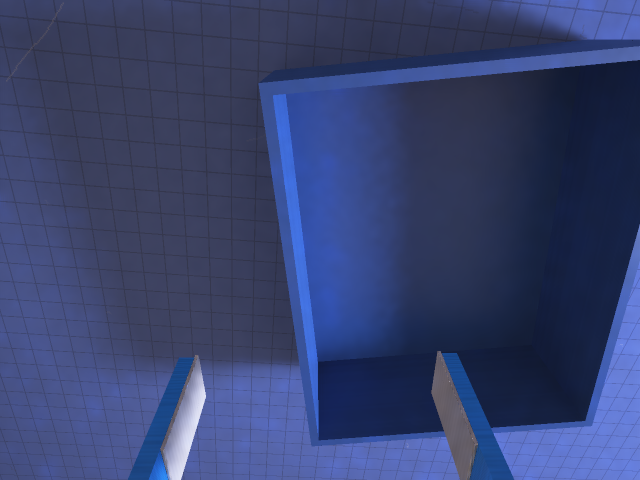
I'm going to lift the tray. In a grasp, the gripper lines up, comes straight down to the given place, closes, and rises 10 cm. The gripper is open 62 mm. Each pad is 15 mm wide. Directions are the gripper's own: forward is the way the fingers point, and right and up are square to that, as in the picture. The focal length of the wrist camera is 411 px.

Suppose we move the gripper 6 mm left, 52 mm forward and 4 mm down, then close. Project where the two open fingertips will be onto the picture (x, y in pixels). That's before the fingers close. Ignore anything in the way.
(221, 284) and (382, 281)

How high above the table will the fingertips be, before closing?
61 mm

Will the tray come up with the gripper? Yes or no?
No

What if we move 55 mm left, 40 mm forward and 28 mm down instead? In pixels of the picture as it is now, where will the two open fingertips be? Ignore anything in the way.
(92, 357) and (254, 354)

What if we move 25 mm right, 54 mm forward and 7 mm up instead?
(301, 255) and (464, 252)
